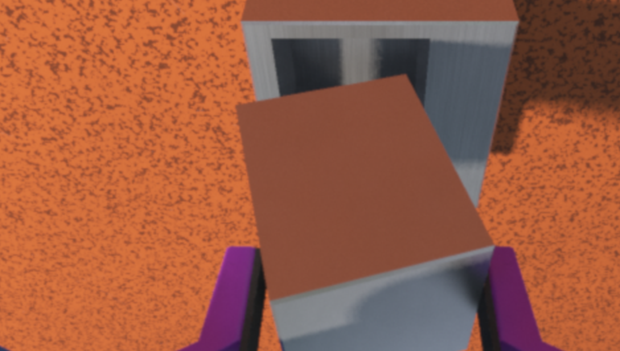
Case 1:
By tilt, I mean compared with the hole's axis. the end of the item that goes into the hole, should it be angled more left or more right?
right
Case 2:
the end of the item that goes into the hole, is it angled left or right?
left
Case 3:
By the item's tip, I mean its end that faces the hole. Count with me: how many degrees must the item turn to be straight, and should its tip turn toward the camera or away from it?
2 degrees, toward the camera.
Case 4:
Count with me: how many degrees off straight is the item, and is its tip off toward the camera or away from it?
2 degrees, away from the camera.
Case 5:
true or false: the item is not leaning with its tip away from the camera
false
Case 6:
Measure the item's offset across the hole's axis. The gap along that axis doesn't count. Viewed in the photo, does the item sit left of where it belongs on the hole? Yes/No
Yes
